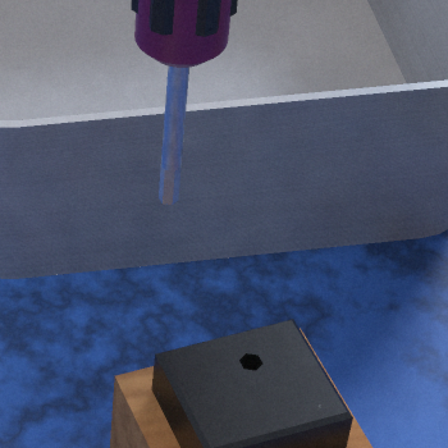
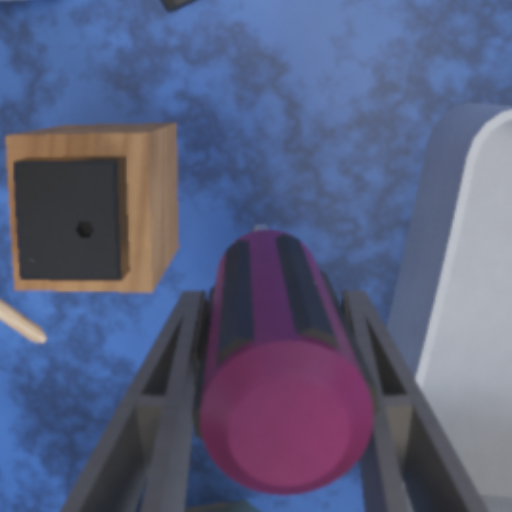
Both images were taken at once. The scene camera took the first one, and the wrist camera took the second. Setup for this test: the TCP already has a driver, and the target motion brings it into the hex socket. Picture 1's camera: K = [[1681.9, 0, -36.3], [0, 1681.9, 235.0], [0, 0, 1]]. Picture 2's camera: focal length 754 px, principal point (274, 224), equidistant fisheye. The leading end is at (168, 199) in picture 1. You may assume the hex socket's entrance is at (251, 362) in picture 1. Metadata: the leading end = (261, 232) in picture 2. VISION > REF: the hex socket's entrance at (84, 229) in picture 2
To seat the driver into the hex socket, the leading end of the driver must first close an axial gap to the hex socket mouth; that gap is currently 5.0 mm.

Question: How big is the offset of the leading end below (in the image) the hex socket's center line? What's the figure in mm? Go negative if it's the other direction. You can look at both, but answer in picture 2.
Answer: -0.3
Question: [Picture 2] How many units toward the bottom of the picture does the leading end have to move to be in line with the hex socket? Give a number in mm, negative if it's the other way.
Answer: 0.3
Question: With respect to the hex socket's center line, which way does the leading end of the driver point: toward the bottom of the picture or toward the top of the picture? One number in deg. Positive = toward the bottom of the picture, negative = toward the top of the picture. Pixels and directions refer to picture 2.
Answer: -1
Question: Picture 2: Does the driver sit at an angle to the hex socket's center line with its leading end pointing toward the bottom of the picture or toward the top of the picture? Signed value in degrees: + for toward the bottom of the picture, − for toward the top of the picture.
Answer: -1
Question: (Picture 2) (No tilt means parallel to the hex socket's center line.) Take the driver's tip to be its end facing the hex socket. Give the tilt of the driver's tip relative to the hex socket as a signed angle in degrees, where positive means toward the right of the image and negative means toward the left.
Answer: -3°
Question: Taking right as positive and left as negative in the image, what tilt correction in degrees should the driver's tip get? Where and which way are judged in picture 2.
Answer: 3°
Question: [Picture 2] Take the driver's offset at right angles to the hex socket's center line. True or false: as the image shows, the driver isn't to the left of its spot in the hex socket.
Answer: True
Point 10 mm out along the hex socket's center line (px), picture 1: (256, 329)
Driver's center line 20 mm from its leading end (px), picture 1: (174, 127)
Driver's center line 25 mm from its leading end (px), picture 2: (264, 256)
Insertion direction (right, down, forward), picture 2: [0.00, -0.18, 0.98]
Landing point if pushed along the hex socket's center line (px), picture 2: (261, 228)
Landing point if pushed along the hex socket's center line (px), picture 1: (166, 216)
